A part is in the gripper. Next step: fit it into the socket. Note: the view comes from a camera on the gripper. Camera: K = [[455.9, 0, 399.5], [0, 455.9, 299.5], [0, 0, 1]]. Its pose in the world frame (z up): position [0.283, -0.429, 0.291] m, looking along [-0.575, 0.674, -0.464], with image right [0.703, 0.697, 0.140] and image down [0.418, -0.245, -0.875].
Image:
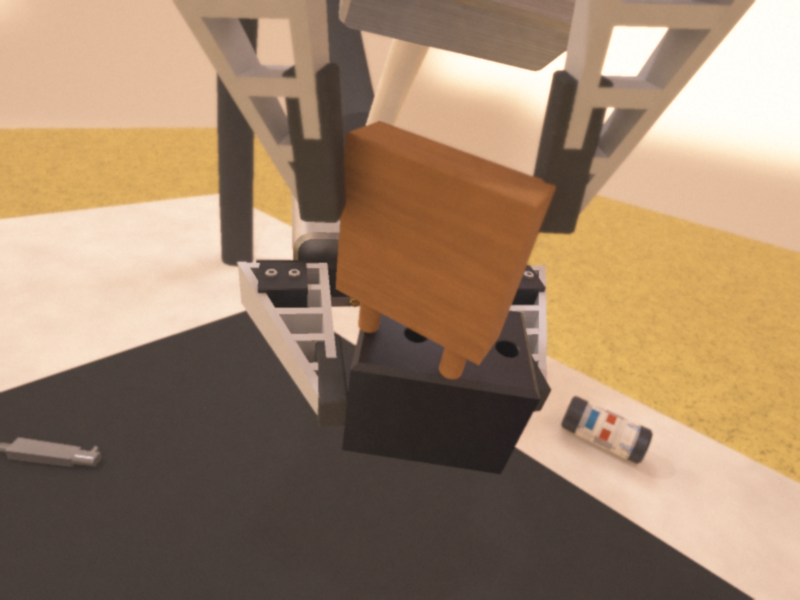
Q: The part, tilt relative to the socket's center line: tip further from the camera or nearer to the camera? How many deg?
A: 0°

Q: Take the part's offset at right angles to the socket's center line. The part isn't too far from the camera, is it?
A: No, it isn't.

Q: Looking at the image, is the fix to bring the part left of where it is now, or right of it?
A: The fix is to bring it right.

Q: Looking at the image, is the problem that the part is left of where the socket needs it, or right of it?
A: It's left of it.

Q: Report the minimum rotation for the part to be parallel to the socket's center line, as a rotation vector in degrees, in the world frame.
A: [0, 0, 0]

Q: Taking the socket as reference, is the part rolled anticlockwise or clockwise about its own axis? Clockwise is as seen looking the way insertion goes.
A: Clockwise

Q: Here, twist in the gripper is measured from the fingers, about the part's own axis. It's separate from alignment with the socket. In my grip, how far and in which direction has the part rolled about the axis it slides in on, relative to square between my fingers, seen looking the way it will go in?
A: 28° clockwise

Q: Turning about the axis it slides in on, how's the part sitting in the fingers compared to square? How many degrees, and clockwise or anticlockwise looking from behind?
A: 28 degrees clockwise

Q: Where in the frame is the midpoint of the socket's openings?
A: (462, 341)

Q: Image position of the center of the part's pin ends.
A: (407, 348)

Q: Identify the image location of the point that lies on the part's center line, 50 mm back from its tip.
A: (443, 178)

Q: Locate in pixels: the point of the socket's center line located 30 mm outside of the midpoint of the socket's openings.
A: (489, 254)

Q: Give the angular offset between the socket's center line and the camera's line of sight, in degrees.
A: 48°

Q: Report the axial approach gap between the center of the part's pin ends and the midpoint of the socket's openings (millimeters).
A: 0 mm

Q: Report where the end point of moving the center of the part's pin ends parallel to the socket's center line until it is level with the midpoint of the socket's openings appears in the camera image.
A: (407, 348)

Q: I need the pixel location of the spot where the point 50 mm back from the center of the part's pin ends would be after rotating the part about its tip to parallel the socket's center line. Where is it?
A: (444, 178)

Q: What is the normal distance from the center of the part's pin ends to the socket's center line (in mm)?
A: 17 mm
